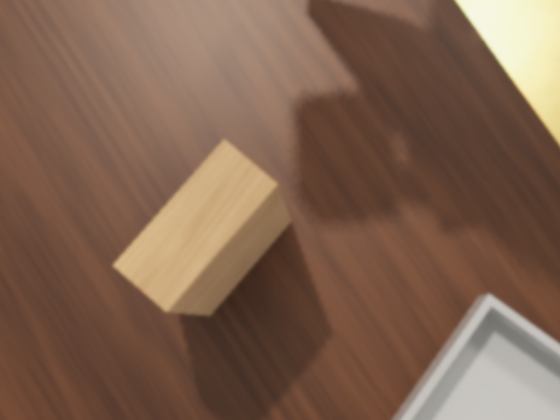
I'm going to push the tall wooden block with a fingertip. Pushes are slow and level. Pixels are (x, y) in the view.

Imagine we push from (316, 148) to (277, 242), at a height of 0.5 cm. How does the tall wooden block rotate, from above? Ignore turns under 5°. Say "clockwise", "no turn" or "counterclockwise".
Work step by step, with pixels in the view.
In the view, it goes mostly down.
The center of mass is at (216, 239). Projected to the push's height, it's at (229, 250).
The push's line passes right of the center of mass.
Pushing down, right of the center of mass, turns it clockwise.
Answer: clockwise
